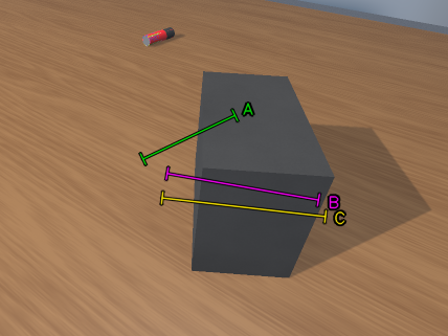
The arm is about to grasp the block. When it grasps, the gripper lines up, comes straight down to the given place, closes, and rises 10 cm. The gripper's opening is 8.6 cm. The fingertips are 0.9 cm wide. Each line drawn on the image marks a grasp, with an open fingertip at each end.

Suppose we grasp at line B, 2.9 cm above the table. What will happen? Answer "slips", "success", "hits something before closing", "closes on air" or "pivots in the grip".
success
